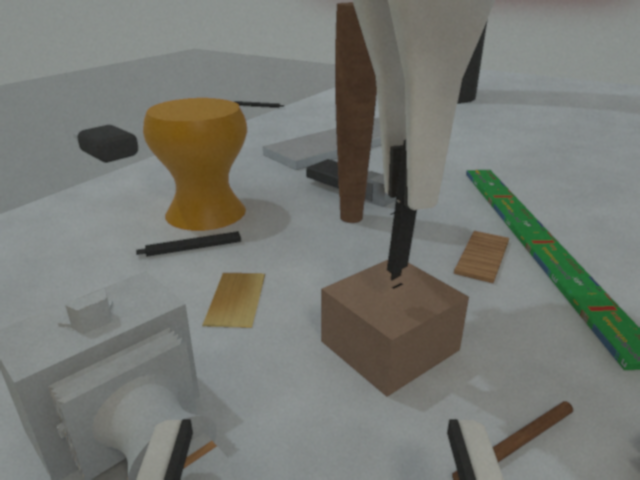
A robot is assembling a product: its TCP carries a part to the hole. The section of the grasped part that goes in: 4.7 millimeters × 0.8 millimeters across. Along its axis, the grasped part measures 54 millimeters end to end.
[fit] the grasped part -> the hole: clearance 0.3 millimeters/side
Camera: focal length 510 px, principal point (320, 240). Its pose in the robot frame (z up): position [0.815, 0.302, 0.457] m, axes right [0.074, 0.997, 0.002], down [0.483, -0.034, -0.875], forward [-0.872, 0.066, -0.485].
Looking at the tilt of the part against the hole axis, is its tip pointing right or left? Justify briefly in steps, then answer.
Tip at (395, 277)
20 mm back along its center line: (402, 233)
If it were straight, that would be at (400, 227)
The difference has a component of 2.8 px right
At about 3.06 px/mm, that's 2.8 / 3.06 = 0.9 mm
Its tail end leans asin(0.9 / 20) = 3° that way, so its tip points left
Answer: Left
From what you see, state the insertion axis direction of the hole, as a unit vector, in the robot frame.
[0.00, 0.00, -1.00]
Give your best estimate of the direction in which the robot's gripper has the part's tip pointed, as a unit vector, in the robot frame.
[-0.17, 0.00, -0.99]
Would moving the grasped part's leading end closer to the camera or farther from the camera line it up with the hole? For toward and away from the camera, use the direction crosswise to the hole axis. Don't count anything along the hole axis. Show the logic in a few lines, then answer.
Tip at (395, 277), hole at (397, 285)
Gap along the axis ≈ 11.3 mm
Pushed straight in, it lands at (393, 304)
Its miss has a component of 18.5 px closer to the camera
Scale that way ≈ 1.53 px/mm
Offset = 18.5 / 1.53 = 12.1 mm
Answer: Farther
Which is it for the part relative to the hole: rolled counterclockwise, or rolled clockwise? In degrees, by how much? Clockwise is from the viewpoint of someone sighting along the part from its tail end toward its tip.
Unclear from this view: probably between 8° clockwise and 26° counterclockwise. A closer look or another angle would help.
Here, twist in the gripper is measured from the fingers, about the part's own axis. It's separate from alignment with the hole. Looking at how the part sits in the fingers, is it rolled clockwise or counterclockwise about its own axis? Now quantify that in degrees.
Can't tell exactly from this view: somewhere between 6° counterclockwise and 41° counterclockwise. I'd look again from closer, or from another side.
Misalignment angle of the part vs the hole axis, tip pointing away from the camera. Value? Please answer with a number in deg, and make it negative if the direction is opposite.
+9
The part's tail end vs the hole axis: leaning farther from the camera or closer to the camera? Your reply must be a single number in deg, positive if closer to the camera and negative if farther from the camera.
+9
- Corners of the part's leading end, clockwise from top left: (390, 280), (399, 274), (401, 275), (391, 281)
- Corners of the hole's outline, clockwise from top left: (391, 287), (401, 282), (403, 284), (393, 289)
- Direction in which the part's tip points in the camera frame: [-0.02, 0.78, 0.62]
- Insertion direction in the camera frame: [0.00, 0.87, 0.48]
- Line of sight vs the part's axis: 48°
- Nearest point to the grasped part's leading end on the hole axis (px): (399, 260)
